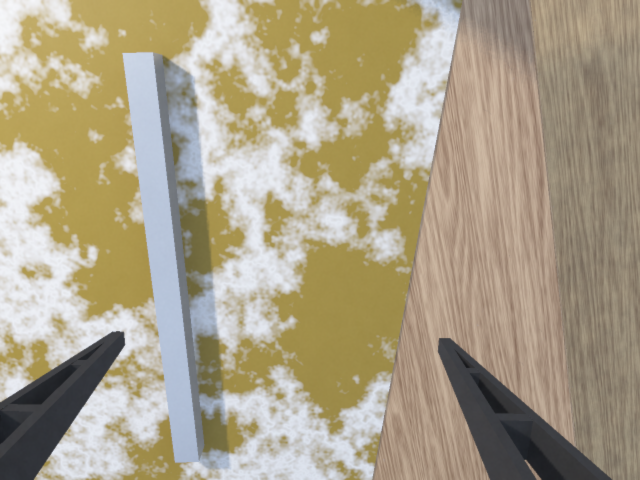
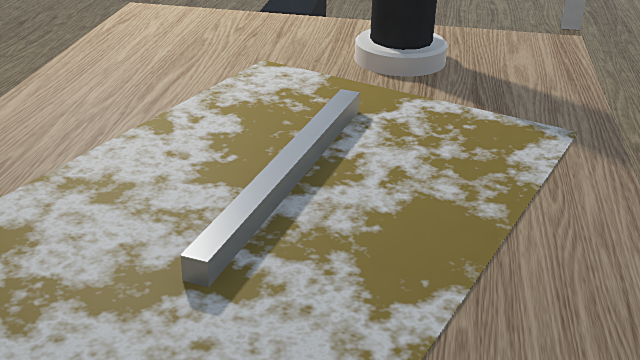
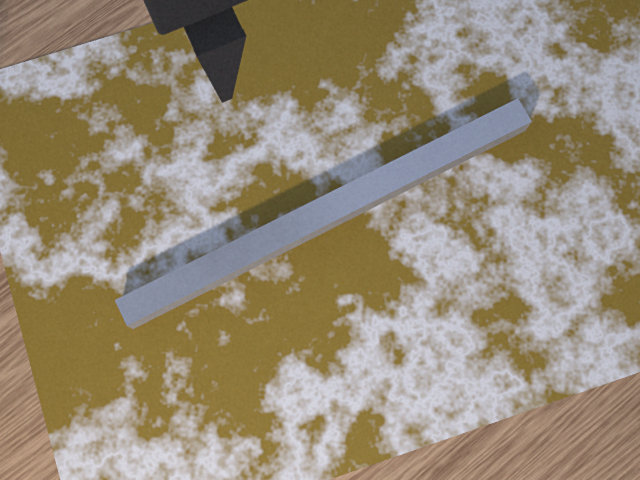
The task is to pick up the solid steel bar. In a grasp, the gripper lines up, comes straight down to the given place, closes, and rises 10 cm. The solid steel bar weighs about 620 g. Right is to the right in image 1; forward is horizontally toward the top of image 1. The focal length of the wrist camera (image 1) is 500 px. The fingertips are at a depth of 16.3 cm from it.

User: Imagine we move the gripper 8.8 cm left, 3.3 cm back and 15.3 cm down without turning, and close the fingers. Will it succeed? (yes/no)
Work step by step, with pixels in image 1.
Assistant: Open fingertips: [80, 274] and [241, 278]
Their height above the table: 1.2 cm
Way in: clear.
The fingers overlap it by 0.6 cm from their tips.
Width at the pads: 1.6 cm
Once gripped, the pads press on it head-on.
Weight: about 620 g
Center of mass: [169, 276], 0.1 cm horizontally from the middle of where it's gripped
The pads can hold that.
Answer: yes
